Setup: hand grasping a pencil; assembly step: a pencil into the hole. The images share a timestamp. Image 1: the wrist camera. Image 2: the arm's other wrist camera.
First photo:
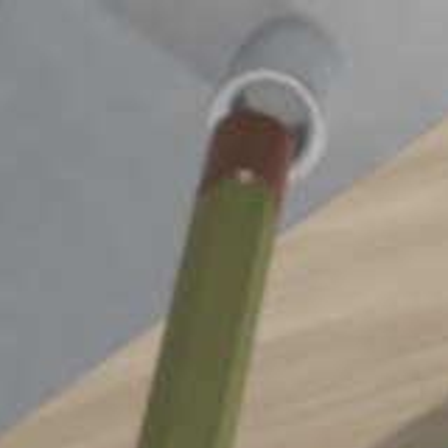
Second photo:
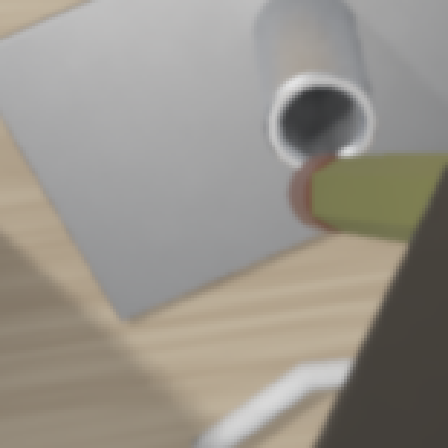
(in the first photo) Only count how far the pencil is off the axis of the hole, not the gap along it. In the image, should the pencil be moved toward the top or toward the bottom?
Bottom
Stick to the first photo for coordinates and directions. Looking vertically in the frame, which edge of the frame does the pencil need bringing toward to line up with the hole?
The bottom edge
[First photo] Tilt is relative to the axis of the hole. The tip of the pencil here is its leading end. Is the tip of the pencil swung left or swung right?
It's swung right.
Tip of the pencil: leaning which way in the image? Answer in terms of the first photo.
Right
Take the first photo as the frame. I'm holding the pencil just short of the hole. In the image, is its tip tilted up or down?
Up
